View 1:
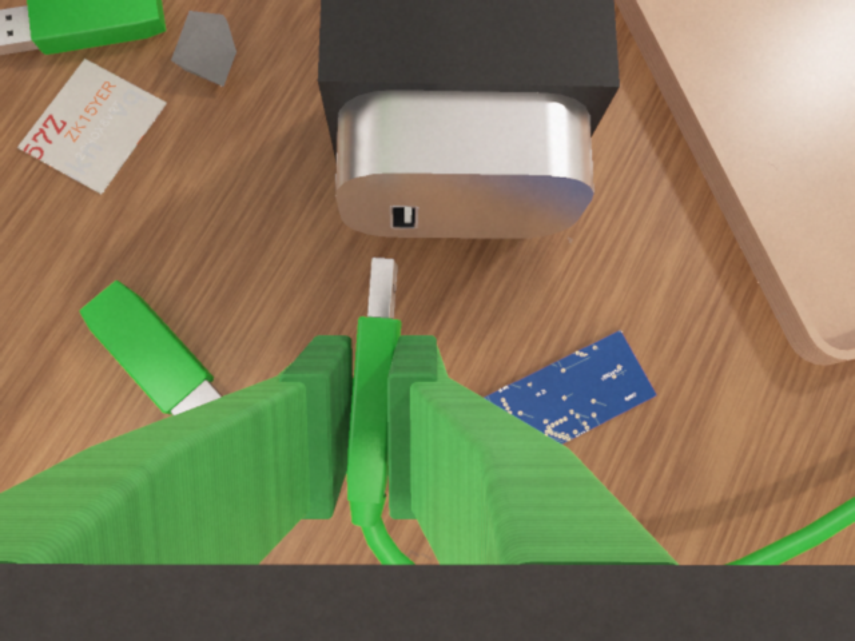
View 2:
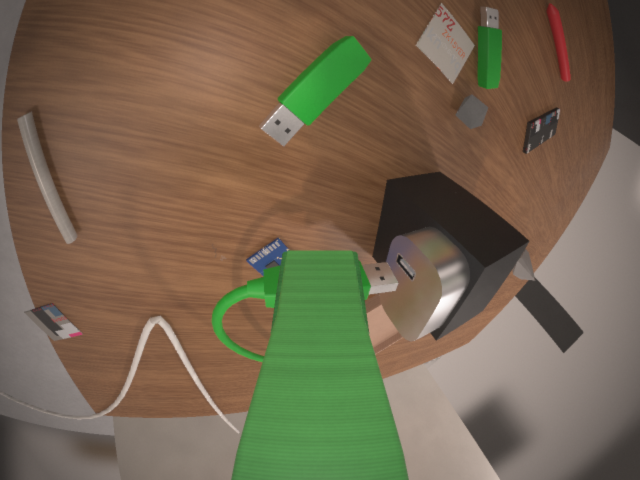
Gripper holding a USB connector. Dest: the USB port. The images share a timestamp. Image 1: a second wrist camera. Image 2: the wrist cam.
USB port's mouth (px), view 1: (403, 217)
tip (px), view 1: (385, 261)
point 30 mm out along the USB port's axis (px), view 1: (402, 351)
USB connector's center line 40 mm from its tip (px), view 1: (370, 451)
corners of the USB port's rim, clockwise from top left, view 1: (392, 206), (415, 207), (414, 227), (393, 227)
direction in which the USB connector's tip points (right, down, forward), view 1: [0.08, -1.00, 0.01]
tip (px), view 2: (391, 276)
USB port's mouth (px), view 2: (405, 266)
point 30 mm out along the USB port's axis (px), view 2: (344, 289)
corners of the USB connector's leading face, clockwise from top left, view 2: (387, 261), (398, 283), (395, 291), (384, 269)
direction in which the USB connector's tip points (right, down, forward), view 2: [0.98, -0.06, 0.19]
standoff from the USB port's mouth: 11 mm
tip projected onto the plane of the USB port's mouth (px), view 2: (413, 267)
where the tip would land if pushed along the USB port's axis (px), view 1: (386, 210)
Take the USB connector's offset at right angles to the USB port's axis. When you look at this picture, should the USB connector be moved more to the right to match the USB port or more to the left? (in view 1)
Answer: right
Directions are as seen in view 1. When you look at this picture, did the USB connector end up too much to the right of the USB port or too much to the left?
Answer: left
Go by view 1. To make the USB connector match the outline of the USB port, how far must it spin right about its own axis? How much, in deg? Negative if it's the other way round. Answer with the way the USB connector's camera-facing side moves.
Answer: 2
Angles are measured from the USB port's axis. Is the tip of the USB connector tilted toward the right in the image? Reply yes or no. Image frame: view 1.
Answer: yes
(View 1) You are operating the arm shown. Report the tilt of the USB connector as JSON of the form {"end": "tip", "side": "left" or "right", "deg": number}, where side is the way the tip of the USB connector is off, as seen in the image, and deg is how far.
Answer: {"end": "tip", "side": "right", "deg": 4}
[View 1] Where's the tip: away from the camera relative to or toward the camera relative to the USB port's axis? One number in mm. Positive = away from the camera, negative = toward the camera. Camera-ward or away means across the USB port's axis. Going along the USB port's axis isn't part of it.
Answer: -4
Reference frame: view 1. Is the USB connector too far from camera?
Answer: No
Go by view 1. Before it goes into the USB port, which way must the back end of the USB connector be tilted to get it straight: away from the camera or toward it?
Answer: The back end must be tilted 12° toward the camera.
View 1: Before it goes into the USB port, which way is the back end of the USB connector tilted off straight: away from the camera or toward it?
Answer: The back end is tilted 12° away from the camera.
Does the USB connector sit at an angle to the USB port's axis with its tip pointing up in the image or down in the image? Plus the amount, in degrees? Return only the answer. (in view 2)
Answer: down, 12°
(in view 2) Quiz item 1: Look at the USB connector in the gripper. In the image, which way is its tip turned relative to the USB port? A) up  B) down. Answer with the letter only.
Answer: B
